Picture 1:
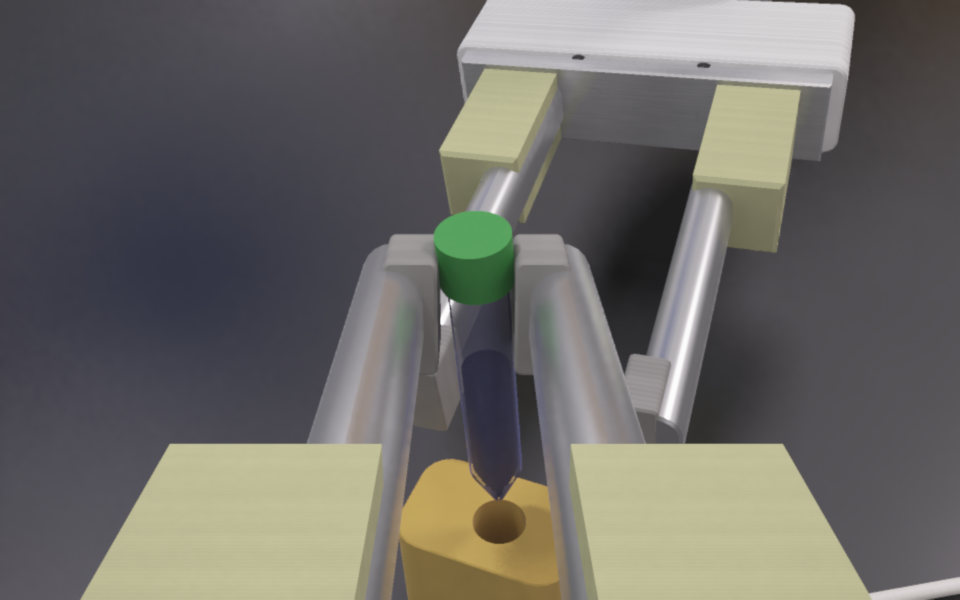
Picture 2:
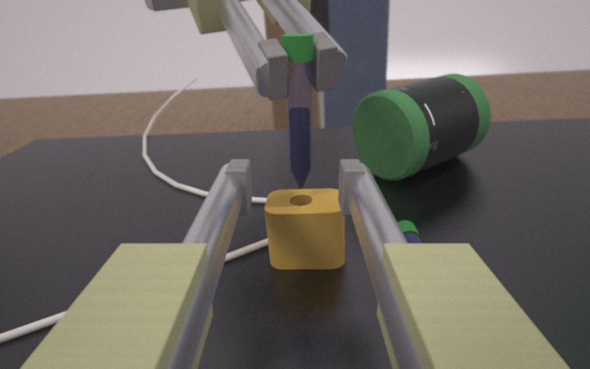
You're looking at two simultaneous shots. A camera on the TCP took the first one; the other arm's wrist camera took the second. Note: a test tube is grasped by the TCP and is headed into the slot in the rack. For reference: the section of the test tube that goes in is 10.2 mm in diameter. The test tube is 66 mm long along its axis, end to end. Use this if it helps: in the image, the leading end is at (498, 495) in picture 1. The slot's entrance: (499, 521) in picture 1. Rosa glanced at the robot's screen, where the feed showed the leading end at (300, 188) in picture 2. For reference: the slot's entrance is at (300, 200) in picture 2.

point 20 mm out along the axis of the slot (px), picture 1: (497, 458)
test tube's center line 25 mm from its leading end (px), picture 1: (490, 411)
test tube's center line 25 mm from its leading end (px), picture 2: (299, 136)
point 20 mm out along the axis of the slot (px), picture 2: (298, 160)
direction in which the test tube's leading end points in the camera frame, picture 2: [0.03, 0.90, 0.43]
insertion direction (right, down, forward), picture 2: [0.06, 0.90, 0.44]
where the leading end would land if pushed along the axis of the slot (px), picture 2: (301, 201)
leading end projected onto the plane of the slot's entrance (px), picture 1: (499, 516)

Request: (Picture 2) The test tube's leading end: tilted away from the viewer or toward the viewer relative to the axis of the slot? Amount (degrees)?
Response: 1 deg toward

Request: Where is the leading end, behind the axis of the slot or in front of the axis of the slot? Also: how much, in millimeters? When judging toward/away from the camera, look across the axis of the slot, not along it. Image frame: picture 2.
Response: 1 mm in front

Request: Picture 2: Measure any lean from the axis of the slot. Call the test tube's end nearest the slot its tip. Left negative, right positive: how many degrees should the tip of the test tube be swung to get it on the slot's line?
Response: 2°

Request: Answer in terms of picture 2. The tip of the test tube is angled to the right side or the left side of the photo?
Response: It is angled to the left side.
